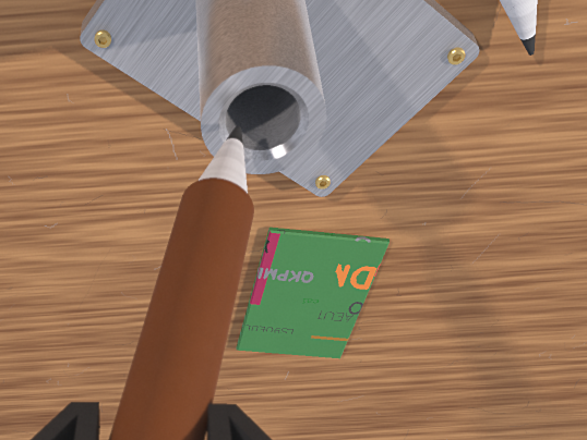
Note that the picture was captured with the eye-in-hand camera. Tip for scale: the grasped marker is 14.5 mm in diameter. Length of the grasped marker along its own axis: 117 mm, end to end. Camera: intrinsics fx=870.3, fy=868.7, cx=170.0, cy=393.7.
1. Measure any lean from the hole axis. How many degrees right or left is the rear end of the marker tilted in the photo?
11° left.
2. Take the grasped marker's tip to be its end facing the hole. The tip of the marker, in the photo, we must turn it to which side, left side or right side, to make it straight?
left
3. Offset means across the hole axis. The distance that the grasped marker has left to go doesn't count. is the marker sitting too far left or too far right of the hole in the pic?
too far left
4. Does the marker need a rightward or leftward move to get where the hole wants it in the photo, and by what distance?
Rightward, 5.5 mm
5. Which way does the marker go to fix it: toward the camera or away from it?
Away from the camera, 0.9 mm.
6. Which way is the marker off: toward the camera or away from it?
Toward the camera, 0.9 mm.
